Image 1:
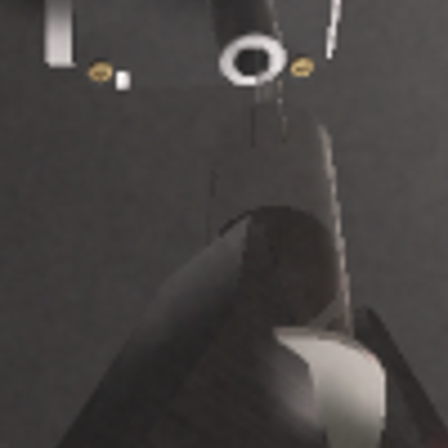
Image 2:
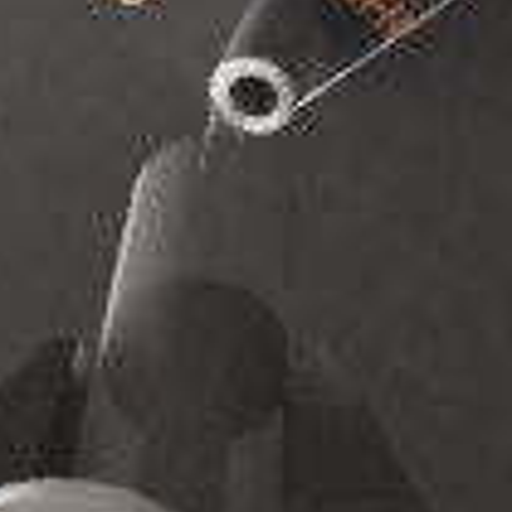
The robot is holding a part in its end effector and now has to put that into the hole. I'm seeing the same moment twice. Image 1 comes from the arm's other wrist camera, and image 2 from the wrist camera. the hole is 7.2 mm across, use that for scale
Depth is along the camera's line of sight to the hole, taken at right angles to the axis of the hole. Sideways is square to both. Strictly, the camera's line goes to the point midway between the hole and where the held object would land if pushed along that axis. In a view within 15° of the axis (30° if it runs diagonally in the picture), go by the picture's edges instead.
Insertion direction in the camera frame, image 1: [-0.17, -0.58, 0.80]
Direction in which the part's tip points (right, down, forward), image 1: [-0.06, -0.48, 0.88]
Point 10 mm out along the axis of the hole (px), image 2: [236, 133]
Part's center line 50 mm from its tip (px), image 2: [196, 360]
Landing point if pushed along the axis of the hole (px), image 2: [234, 98]

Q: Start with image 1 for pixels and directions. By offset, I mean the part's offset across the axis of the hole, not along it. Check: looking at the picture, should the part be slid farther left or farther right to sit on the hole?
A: Farther left

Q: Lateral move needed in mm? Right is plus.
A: -1.9 mm

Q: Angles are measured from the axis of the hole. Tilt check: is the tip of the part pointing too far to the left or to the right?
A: right

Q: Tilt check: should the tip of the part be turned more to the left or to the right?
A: left
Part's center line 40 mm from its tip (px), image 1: [273, 221]
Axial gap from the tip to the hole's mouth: 3.6 mm
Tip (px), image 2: [228, 111]
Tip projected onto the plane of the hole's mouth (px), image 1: [264, 67]
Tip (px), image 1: [266, 79]
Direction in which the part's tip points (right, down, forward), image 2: [0.00, -0.56, 0.83]
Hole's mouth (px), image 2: [253, 96]
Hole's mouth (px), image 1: [252, 61]

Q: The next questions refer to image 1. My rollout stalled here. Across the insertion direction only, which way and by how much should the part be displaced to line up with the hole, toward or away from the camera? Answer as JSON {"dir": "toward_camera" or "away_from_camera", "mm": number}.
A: {"dir": "toward_camera", "mm": 1.9}

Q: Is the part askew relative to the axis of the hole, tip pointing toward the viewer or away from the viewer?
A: Away
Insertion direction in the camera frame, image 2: [0.17, -0.54, 0.82]

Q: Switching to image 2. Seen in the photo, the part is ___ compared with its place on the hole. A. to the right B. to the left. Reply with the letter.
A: B
